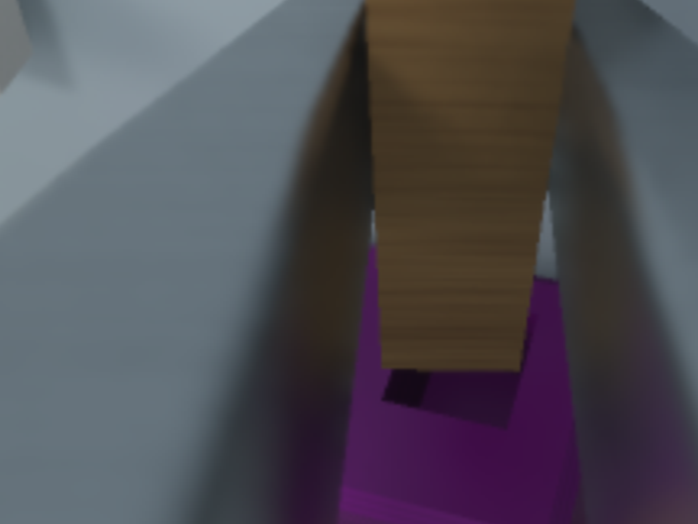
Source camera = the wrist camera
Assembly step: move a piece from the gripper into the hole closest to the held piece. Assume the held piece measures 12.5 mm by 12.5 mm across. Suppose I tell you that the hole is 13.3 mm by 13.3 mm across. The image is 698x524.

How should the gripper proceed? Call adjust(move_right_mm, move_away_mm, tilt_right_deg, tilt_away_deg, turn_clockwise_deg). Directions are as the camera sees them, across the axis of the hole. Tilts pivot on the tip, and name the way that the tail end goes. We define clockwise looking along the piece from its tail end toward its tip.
adjust(0.2, 2.1, -8, 2, 16)
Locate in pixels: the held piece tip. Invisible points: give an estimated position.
(450, 313)
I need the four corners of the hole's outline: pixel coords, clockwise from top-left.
(420, 290), (538, 314), (506, 430), (381, 400)
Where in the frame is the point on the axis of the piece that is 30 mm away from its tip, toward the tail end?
(461, 104)
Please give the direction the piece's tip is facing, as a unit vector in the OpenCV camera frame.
[-0.03, 0.68, 0.73]
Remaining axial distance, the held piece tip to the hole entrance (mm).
12 mm
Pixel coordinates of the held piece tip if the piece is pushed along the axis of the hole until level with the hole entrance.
(463, 374)
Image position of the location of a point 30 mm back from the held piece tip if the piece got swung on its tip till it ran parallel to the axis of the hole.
(407, 103)
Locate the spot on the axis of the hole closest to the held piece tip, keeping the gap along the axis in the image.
(448, 294)
